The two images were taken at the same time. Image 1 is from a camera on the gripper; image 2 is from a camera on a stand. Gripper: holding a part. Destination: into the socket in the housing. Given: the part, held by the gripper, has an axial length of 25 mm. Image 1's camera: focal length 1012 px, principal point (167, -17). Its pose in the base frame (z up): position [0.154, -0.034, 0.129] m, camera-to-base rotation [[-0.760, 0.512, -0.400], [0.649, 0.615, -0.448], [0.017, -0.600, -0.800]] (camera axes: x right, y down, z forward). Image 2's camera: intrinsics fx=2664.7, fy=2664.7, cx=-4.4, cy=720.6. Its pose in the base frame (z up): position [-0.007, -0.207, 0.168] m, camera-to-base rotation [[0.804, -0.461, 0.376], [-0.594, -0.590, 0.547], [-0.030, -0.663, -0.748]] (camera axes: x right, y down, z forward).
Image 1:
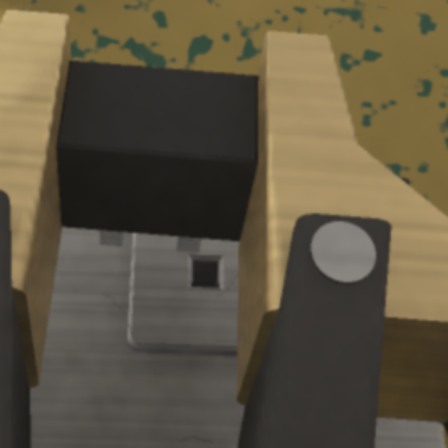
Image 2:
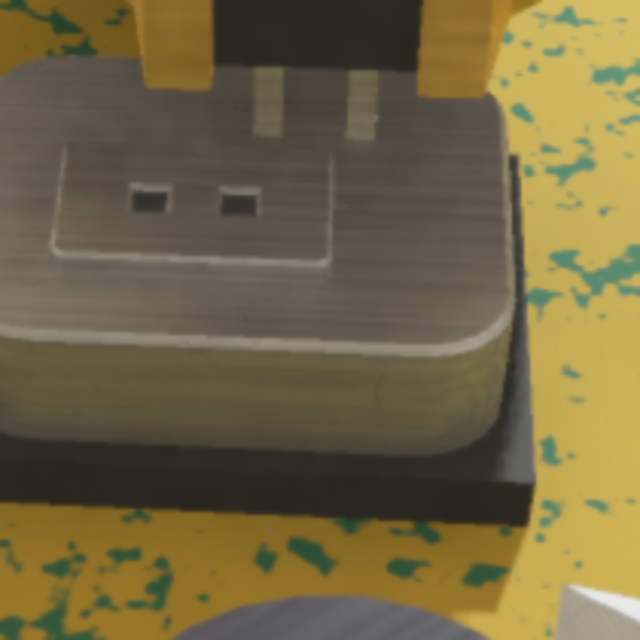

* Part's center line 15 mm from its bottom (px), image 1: (156, 166)
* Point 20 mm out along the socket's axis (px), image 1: (257, 196)
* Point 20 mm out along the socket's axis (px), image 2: (200, 6)
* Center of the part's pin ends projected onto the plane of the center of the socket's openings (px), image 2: (309, 205)
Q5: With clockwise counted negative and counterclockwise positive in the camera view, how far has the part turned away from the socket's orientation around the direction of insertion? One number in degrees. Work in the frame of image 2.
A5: -2°
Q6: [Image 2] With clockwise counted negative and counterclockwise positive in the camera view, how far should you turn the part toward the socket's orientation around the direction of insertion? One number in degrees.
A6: +2°
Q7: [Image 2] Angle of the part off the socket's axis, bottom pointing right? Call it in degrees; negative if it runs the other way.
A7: 2
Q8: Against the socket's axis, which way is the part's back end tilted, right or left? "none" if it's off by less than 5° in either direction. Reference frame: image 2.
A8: none
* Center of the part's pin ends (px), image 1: (150, 238)
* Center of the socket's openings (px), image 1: (241, 273)
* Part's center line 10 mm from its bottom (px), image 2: (317, 34)
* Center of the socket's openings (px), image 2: (194, 199)
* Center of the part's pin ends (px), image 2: (314, 129)
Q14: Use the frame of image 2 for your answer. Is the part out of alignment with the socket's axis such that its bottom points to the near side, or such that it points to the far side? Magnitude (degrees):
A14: 3° to the far side
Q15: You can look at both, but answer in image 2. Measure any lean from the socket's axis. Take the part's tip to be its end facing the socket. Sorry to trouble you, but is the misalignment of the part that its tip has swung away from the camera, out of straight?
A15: Yes
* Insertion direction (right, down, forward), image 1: [-0.02, 0.60, 0.80]
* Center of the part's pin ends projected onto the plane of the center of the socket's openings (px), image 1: (150, 267)
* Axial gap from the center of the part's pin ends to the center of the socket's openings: 8.2 mm
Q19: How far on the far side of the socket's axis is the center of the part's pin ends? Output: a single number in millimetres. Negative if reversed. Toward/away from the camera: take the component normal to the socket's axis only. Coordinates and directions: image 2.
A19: -0.4
